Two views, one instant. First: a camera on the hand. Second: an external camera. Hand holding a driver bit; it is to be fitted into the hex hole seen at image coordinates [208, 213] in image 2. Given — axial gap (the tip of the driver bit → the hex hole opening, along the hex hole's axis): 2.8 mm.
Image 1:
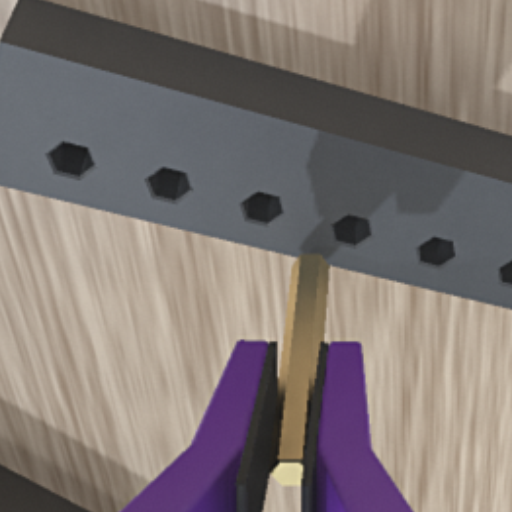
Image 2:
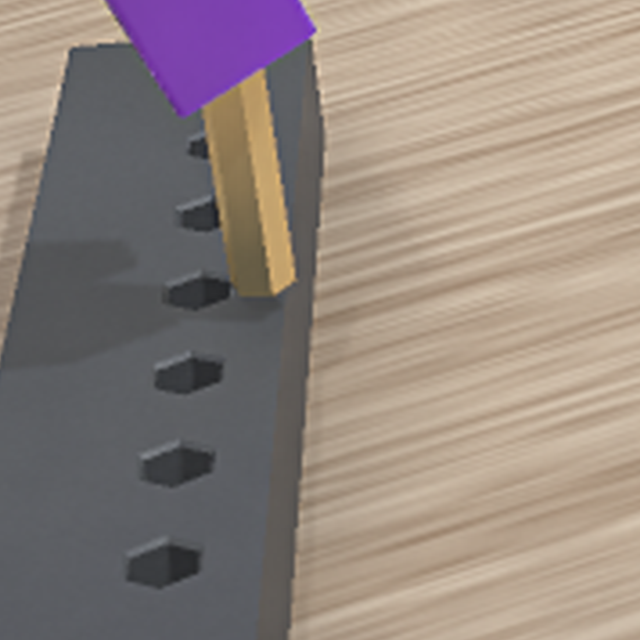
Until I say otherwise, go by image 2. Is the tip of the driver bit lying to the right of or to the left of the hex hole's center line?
right
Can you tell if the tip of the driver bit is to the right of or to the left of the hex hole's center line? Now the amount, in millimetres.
4.3 mm right
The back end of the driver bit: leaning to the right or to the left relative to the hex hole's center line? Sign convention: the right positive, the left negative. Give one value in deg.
-0.3
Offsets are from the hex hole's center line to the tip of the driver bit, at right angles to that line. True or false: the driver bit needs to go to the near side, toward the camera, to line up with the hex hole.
False
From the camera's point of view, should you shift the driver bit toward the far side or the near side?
The far side
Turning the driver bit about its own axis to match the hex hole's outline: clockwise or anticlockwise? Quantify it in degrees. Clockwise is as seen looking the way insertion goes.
19.9 degrees clockwise
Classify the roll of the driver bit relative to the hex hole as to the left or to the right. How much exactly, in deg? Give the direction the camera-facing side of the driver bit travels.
19.9 degrees right
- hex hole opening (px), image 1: (437, 253)
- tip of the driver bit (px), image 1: (311, 264)
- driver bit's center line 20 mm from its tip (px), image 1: (302, 349)
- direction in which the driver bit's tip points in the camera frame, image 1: [0.00, -0.60, 0.80]
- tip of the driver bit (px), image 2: (263, 283)
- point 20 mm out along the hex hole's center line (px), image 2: (181, 37)
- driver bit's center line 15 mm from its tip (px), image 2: (242, 149)
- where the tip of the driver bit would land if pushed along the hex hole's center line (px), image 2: (267, 308)
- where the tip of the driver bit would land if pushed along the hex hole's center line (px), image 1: (311, 253)
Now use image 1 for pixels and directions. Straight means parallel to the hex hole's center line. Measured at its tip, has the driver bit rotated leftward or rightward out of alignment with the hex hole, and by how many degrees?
Rightward, 3.0°
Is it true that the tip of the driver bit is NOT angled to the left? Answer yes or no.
yes
